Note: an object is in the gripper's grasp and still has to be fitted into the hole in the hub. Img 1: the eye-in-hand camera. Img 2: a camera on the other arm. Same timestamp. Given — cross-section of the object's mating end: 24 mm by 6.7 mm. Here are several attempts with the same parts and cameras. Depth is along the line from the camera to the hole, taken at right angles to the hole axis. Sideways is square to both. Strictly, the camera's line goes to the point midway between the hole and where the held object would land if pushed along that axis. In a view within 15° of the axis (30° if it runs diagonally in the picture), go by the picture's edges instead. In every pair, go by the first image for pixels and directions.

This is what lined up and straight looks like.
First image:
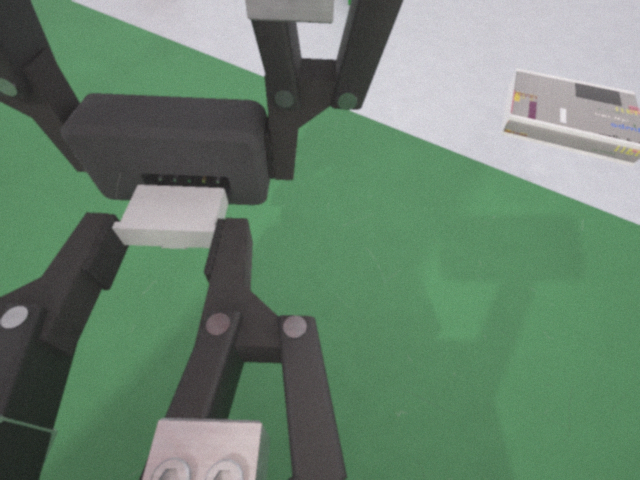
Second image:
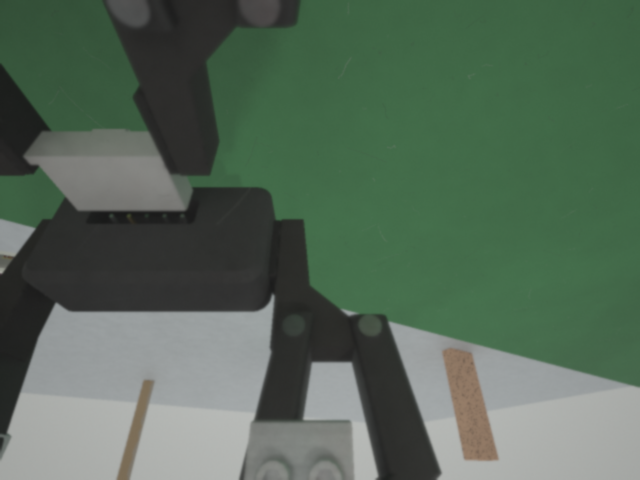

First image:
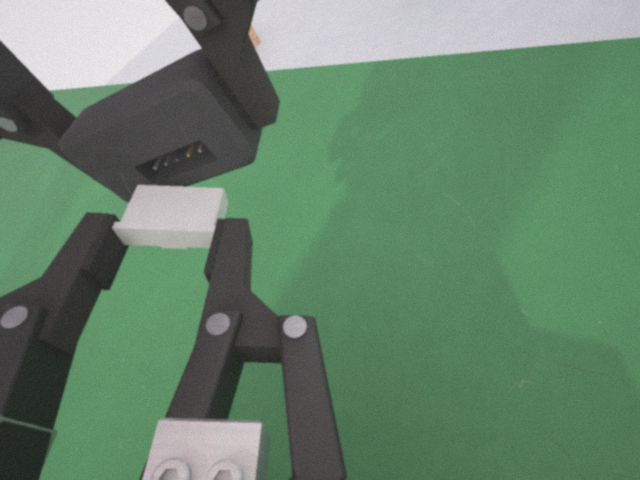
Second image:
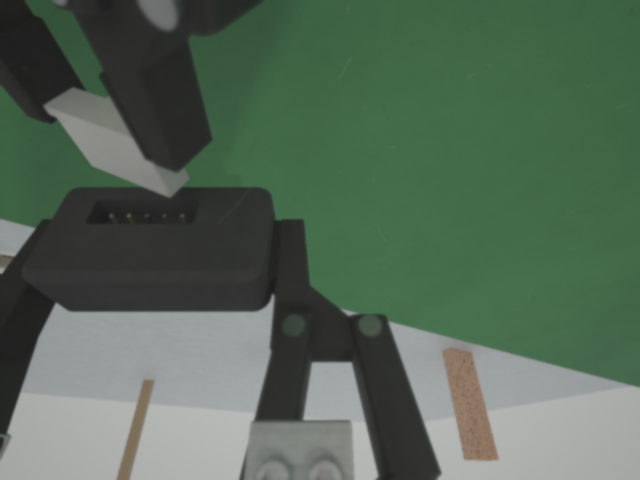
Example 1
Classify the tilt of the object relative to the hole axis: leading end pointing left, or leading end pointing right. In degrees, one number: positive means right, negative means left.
-1

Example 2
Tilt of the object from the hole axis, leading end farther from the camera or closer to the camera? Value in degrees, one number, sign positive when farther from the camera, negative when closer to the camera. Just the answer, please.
1

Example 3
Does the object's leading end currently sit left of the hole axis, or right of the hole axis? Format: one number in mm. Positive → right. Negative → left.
5.1

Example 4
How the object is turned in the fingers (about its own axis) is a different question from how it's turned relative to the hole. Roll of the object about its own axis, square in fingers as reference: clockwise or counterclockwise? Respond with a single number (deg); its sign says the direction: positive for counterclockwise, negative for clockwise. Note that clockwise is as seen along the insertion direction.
0

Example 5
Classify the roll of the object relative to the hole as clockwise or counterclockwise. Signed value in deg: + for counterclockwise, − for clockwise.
-26

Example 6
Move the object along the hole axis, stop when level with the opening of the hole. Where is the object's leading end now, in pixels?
(190, 178)

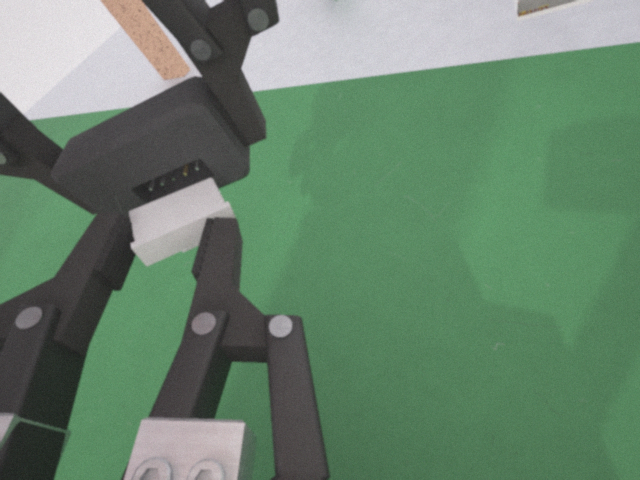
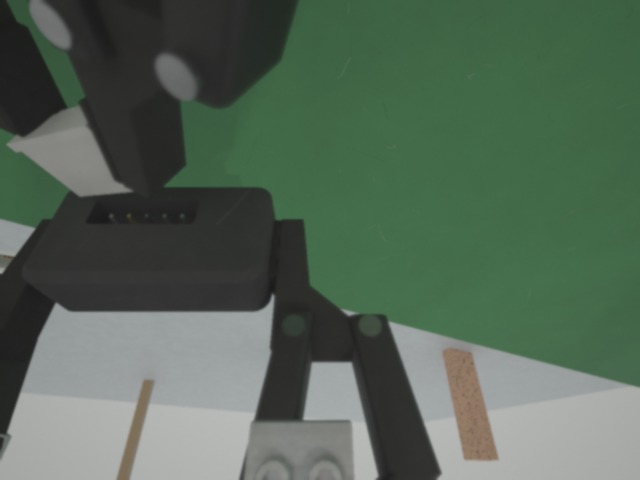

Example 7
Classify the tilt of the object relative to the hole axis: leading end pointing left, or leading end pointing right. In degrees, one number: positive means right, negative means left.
-16

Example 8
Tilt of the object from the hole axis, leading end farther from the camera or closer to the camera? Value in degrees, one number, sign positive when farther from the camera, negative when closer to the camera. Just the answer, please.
14

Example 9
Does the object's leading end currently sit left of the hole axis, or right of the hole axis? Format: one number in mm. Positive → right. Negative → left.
1.9

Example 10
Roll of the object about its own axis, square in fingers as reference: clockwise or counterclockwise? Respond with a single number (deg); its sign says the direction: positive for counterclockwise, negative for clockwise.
11

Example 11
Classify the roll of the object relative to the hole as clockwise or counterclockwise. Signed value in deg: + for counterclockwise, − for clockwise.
-15

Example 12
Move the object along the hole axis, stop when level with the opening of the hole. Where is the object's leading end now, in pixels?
(179, 182)

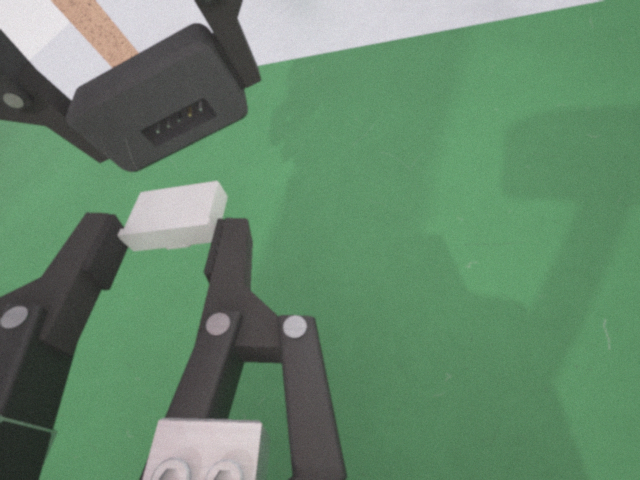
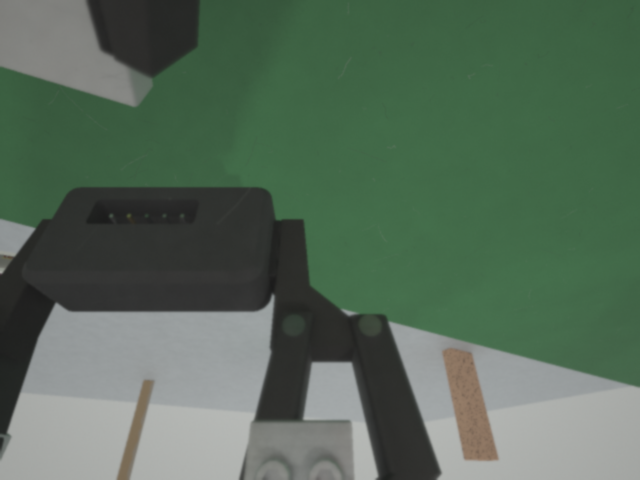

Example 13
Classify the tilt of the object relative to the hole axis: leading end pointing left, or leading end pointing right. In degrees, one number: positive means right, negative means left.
14

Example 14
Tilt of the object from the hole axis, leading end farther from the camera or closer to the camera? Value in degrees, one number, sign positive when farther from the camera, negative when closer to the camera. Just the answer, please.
-6

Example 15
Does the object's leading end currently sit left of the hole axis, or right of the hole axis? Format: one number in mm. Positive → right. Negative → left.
1.9

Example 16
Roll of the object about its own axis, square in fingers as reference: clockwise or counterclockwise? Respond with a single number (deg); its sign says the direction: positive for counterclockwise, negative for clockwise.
14

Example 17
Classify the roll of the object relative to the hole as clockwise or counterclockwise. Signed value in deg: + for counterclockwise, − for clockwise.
-9

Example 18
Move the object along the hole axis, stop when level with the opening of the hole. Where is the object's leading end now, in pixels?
(184, 130)
